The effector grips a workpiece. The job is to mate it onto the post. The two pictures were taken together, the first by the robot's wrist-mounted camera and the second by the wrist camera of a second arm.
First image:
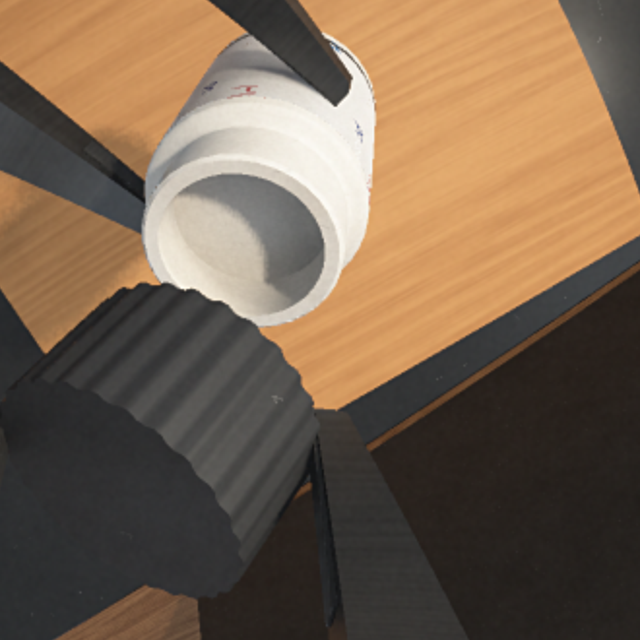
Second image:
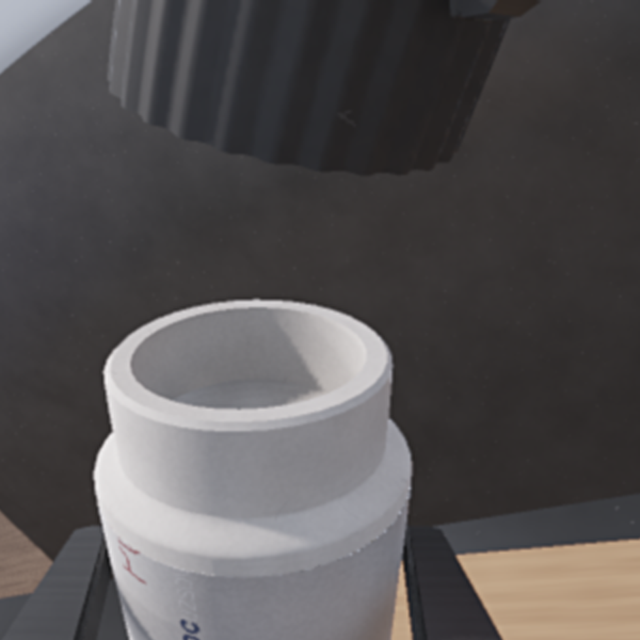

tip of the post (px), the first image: (240, 248)
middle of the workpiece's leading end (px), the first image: (198, 396)
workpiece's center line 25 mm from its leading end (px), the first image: (114, 496)
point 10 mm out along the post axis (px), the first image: (231, 276)
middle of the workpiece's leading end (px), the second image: (287, 92)
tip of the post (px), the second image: (247, 351)
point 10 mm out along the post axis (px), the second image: (245, 287)
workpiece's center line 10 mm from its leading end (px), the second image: (304, 24)
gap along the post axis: 37.0 mm
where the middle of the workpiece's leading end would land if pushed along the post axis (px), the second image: (289, 339)
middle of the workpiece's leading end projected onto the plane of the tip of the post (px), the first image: (236, 277)

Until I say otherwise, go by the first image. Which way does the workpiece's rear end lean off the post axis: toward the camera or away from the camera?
away

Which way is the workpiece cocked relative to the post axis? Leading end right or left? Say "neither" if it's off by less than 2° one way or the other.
right

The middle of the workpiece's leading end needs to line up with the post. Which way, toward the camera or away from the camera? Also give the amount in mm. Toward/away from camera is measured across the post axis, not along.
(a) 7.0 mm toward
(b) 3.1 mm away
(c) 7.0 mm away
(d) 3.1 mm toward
a
